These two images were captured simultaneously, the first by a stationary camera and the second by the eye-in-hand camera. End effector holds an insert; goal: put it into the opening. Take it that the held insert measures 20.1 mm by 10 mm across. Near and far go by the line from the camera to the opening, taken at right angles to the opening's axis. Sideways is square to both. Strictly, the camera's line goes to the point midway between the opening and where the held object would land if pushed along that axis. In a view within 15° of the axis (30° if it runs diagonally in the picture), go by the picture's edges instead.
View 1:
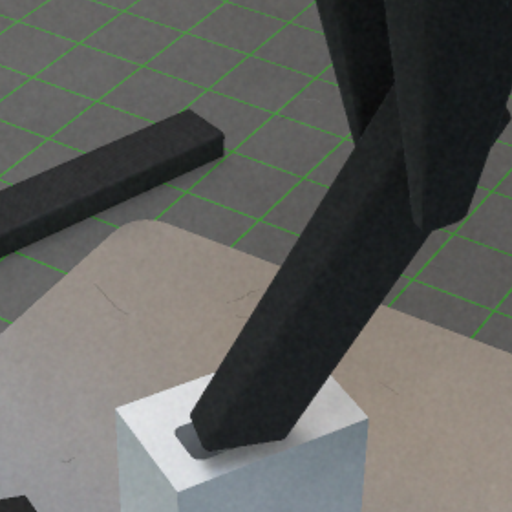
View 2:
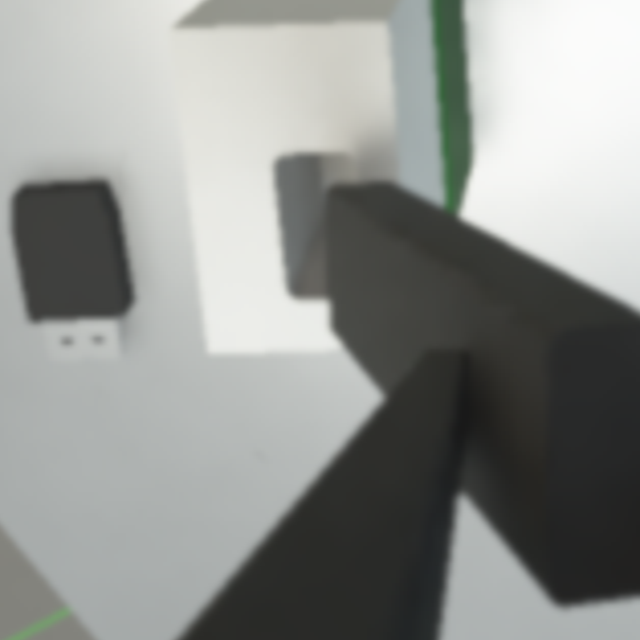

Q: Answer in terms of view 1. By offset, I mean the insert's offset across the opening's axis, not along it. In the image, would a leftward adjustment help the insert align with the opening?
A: Yes
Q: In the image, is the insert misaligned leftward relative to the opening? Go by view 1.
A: No
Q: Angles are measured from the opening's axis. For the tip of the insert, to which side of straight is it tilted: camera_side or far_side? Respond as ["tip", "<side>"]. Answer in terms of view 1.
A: ["tip", "far_side"]
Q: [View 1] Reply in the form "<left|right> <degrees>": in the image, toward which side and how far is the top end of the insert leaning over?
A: right 20
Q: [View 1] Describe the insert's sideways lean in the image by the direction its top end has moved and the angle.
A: Right, 20°
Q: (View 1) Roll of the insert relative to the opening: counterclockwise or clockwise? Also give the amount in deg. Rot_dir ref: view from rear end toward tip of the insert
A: 4° clockwise
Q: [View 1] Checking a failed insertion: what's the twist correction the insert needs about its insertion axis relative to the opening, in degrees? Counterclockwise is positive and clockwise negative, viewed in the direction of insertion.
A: 4°
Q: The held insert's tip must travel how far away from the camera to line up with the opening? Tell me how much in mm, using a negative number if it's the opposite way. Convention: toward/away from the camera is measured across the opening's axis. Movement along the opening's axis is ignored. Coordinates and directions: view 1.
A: 6.9
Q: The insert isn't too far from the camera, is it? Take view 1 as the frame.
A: No, it isn't.
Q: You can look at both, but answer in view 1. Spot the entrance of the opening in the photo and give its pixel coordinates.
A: x=228, y=429
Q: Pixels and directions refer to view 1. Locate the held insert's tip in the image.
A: x=237, y=426
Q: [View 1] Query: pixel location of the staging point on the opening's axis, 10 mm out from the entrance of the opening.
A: x=228, y=394
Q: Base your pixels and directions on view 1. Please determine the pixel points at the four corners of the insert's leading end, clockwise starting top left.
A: x=186, y=412, x=270, y=400, x=288, y=439, x=204, y=453
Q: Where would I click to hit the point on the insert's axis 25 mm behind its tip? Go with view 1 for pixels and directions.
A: x=282, y=358
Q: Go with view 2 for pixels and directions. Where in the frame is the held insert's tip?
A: x=364, y=257
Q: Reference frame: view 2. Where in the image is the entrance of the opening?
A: x=320, y=227
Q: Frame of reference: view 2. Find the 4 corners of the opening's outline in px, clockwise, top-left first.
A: x=270, y=153, x=355, y=150, x=369, y=299, x=286, y=302
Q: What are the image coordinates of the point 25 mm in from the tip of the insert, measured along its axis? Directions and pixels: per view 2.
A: x=401, y=289
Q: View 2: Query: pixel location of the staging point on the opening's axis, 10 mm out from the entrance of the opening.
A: x=306, y=255
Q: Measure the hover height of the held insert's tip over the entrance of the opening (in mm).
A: 7.4
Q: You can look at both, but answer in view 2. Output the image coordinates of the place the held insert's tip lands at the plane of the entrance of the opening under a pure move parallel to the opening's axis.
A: x=372, y=237
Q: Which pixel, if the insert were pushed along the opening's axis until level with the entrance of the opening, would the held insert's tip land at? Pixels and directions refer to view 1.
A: x=237, y=451
